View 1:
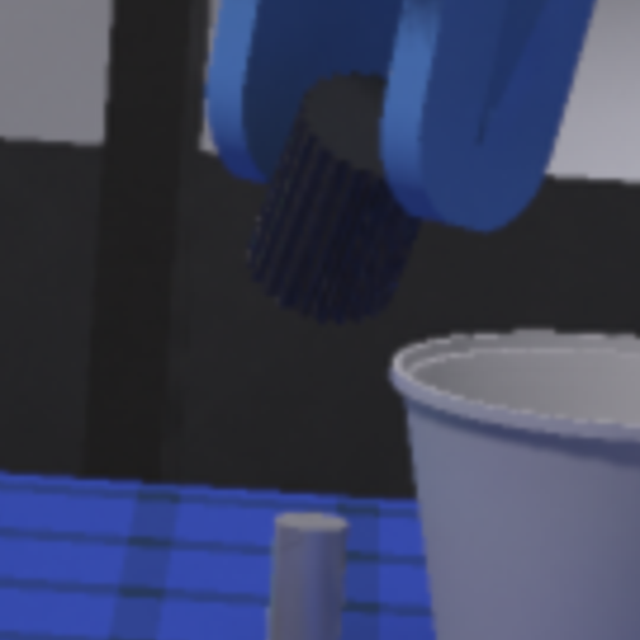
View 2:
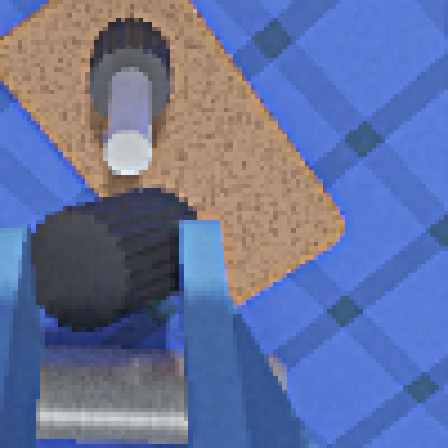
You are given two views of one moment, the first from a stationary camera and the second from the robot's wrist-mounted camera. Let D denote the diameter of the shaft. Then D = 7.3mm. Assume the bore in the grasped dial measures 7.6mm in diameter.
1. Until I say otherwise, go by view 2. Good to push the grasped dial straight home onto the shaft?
No. Tilt the grasped dial's back end 31° right and 14° to the far side, pivoting on its leading end. Shift the grasped dial 4.4 mm left and 3.3 mm to the near side. Then slide it straight on.

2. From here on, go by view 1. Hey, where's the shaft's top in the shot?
(311, 521)

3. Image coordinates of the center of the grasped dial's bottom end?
(320, 270)

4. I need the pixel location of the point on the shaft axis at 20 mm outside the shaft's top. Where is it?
(325, 325)

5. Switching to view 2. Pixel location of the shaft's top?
(128, 153)

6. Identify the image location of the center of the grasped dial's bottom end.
(158, 241)

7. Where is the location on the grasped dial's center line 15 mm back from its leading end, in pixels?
(98, 262)

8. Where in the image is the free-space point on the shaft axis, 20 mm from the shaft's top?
(126, 206)

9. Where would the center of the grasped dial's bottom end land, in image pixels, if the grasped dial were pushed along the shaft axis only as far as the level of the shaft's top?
(156, 173)

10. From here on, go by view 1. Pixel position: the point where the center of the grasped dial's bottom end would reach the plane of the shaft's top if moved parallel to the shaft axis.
(303, 508)

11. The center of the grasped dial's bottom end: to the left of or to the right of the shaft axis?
left

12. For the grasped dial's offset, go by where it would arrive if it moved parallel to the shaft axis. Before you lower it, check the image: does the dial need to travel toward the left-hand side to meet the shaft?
No
